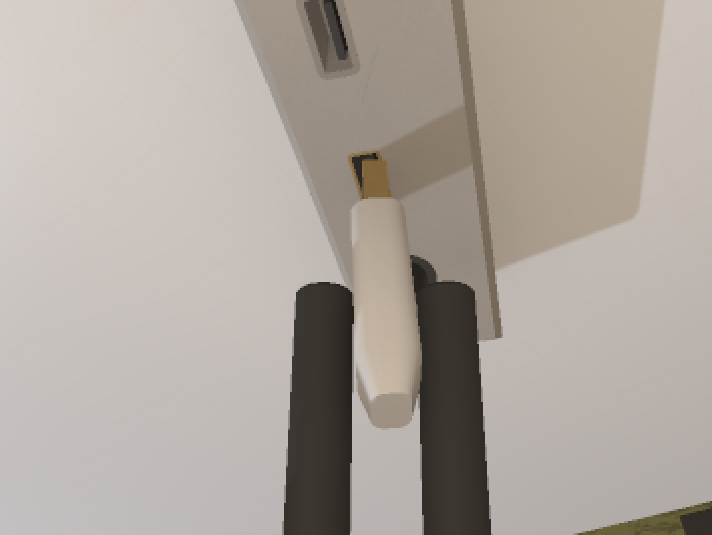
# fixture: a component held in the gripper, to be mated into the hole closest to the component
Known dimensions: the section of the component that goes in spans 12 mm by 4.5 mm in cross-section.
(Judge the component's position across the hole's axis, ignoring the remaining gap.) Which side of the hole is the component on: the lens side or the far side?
the far side

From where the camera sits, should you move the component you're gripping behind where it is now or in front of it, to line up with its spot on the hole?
In front

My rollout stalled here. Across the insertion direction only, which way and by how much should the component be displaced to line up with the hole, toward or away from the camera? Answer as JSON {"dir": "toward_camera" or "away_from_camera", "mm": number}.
{"dir": "toward_camera", "mm": 1}

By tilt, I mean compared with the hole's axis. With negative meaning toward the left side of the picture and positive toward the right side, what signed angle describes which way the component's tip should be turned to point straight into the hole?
+3°

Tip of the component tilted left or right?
Left

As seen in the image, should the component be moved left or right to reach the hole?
Left

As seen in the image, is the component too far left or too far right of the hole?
Too far right

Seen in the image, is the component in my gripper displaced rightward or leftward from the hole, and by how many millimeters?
Rightward, 1 mm

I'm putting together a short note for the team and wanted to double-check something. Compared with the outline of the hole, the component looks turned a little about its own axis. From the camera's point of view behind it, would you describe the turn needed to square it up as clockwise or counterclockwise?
Counterclockwise

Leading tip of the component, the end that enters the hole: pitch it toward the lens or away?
Toward the lens

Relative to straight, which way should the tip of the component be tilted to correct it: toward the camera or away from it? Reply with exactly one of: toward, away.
toward

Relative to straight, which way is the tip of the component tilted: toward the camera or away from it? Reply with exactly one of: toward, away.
away
